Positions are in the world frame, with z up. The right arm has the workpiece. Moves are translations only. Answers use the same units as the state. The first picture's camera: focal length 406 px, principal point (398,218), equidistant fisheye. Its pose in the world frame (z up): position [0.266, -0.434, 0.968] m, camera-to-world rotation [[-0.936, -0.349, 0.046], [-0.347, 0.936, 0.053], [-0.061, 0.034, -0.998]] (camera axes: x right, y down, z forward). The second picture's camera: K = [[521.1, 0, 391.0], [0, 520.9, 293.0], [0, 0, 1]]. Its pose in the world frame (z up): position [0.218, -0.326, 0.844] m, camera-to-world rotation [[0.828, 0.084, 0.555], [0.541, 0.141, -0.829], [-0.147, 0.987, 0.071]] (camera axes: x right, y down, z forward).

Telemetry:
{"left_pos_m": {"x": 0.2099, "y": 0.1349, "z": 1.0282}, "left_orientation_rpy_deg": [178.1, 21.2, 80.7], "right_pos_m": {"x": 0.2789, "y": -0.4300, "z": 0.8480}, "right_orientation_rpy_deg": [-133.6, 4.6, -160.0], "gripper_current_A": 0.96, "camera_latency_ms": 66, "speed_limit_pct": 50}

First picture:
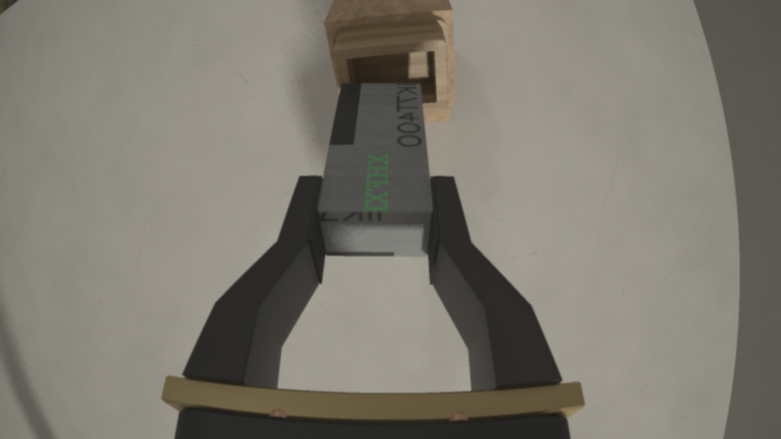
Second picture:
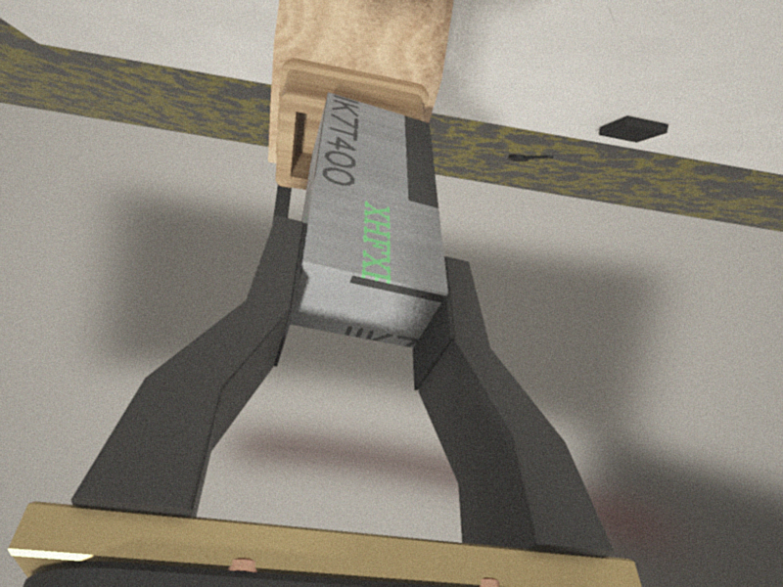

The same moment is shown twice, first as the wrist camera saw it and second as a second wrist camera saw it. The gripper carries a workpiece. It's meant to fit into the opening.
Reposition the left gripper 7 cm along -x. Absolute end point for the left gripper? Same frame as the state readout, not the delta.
{"x": 0.1399, "y": 0.1349, "z": 1.0282}
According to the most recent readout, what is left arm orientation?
[178.1, 21.2, 80.7]
